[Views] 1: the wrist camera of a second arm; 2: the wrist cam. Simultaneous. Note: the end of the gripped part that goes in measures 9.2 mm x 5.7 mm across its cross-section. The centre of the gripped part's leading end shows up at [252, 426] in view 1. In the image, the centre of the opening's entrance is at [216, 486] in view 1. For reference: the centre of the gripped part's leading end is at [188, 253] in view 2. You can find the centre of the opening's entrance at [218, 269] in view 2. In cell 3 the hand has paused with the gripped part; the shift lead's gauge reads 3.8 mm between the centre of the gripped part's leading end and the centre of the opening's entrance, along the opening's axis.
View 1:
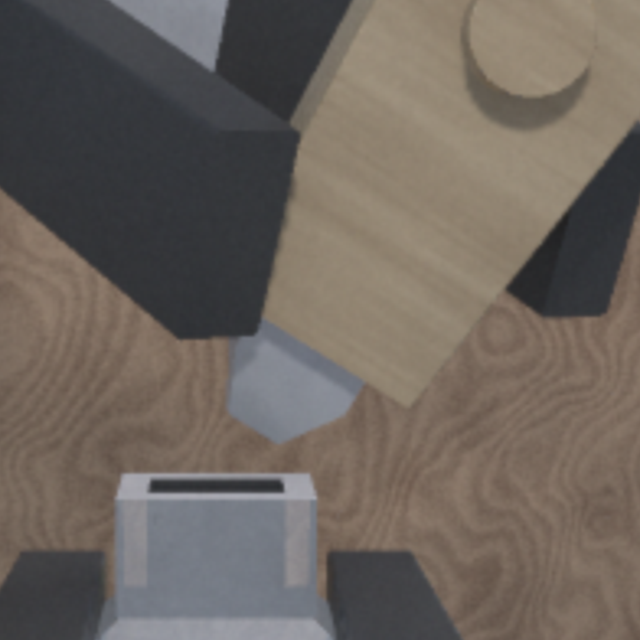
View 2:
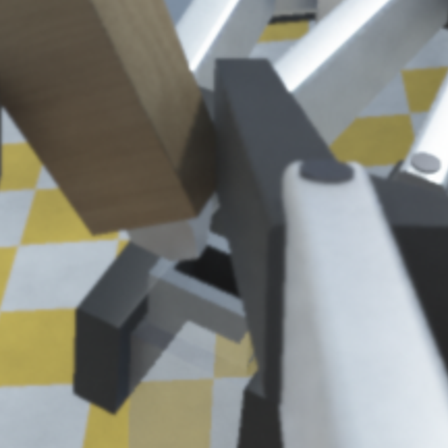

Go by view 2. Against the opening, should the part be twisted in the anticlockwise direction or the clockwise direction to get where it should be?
clockwise
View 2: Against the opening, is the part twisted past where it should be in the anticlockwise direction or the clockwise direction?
anticlockwise
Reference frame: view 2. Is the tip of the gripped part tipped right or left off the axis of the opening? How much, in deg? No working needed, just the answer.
right, 29 degrees
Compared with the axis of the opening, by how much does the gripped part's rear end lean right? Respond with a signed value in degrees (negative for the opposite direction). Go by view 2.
-29
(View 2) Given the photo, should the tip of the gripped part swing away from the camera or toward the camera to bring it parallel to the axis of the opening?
away
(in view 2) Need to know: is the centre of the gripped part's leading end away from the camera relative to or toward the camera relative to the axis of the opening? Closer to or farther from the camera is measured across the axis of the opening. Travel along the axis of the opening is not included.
toward
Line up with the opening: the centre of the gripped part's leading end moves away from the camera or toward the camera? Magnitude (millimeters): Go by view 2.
away, 1.6 mm
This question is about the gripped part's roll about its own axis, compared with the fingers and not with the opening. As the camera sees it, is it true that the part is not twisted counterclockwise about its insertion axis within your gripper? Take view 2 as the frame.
Yes
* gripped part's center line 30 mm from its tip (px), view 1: [479, 71]
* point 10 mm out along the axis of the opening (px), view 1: [216, 345]
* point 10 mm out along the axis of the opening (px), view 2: [222, 206]
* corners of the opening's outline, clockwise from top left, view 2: [195, 239], [264, 268], [242, 300], [171, 269]
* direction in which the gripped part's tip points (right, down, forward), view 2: [0.46, 0.87, 0.17]
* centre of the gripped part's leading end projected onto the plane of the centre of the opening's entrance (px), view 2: [187, 276]
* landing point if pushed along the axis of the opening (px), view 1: [252, 478]
